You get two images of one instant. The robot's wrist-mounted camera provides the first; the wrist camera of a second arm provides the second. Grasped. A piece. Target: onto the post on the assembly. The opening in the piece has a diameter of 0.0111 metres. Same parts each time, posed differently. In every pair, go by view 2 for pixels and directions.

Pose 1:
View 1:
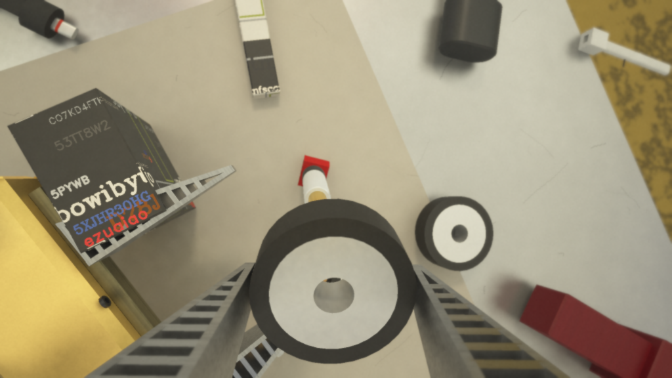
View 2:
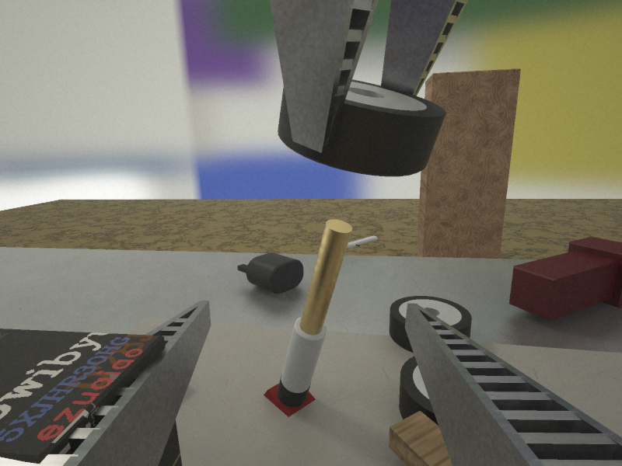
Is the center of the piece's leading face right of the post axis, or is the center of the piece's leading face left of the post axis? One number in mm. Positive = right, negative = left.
-3
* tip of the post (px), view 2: (339, 225)
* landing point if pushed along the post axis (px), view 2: (331, 221)
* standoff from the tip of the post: 26 mm

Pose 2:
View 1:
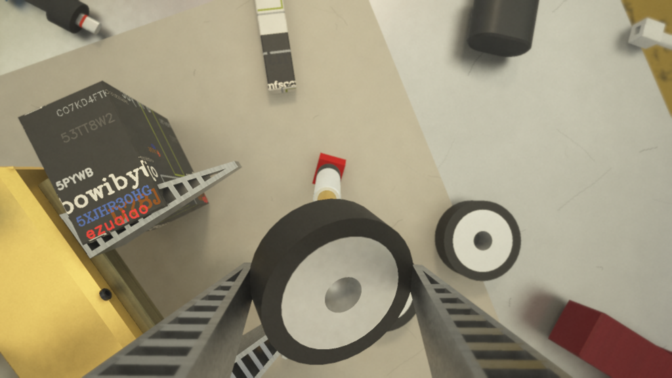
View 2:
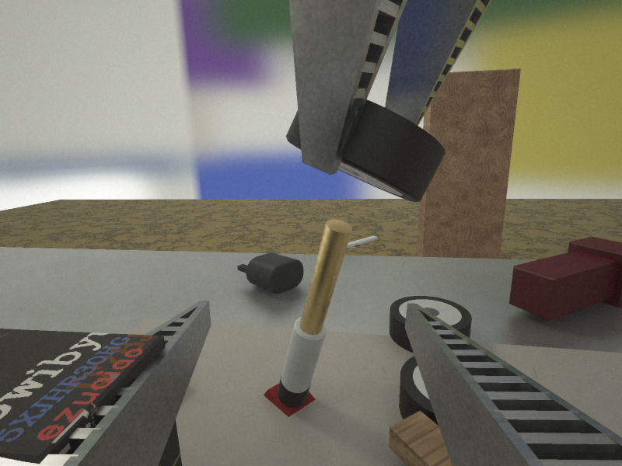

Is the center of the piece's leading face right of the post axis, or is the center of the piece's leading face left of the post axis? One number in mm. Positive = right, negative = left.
-1
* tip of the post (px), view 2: (339, 225)
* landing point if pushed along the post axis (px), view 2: (336, 224)
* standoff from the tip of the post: 19 mm

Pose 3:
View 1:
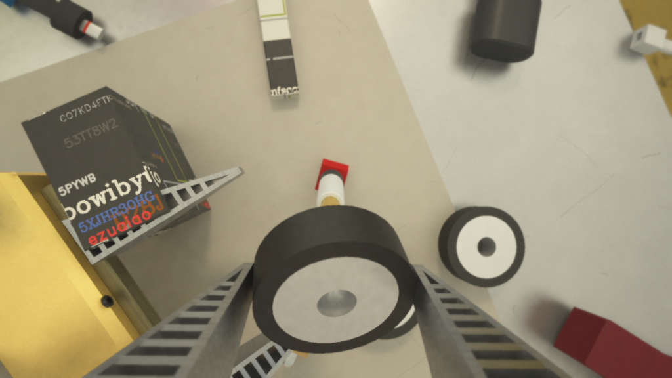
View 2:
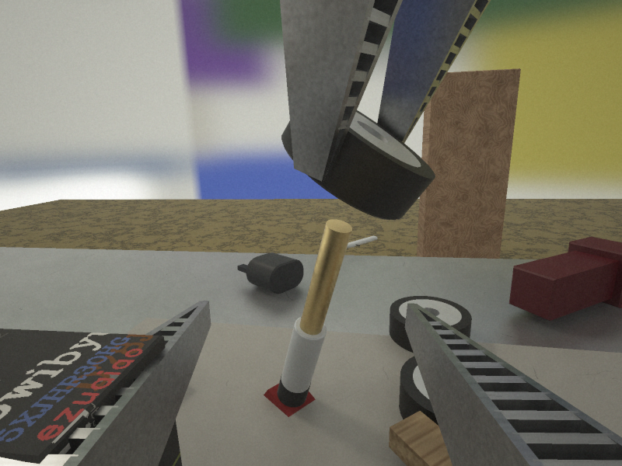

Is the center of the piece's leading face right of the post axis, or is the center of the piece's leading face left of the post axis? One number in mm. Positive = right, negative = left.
-3
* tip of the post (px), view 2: (339, 225)
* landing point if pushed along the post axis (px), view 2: (331, 221)
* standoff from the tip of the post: 17 mm

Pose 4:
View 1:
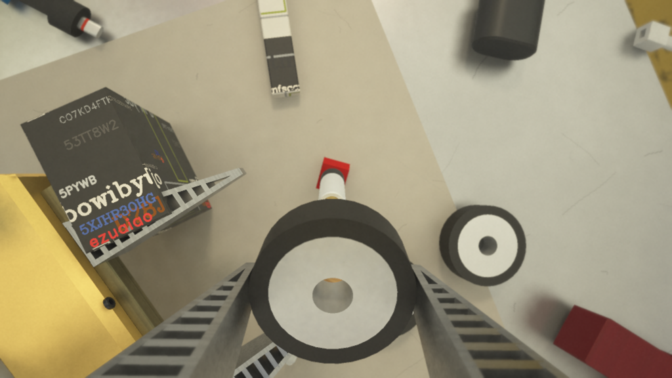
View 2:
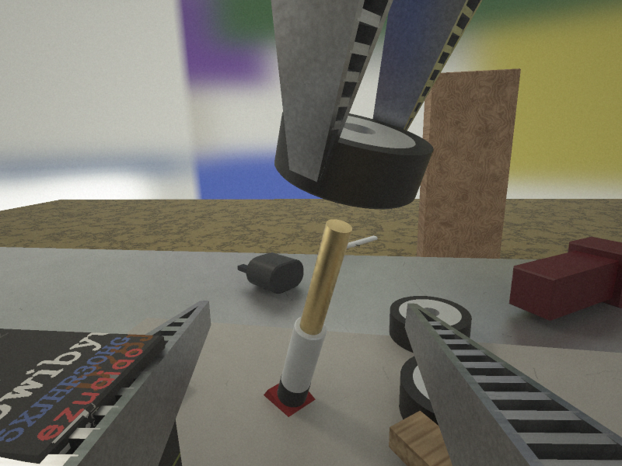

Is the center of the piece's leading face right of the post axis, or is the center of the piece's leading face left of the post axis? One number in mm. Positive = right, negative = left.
-2
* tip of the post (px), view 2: (339, 225)
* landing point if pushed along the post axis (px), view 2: (332, 221)
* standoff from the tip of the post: 16 mm

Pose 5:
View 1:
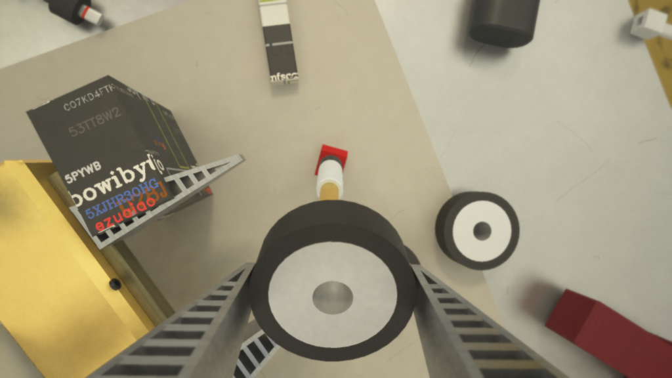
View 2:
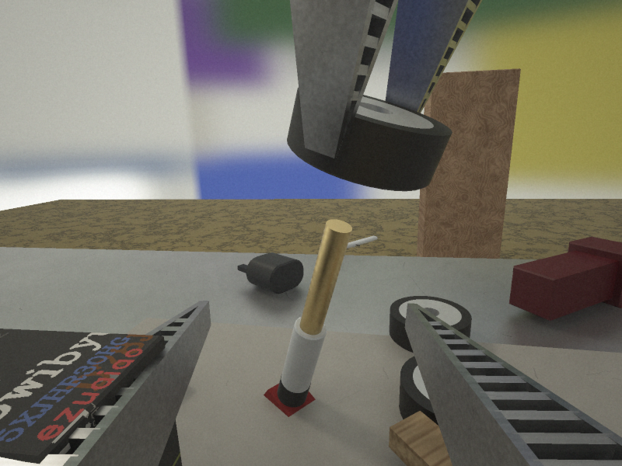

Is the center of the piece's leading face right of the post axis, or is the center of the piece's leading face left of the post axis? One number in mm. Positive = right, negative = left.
0
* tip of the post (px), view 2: (339, 225)
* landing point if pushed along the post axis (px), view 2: (340, 223)
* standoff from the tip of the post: 23 mm
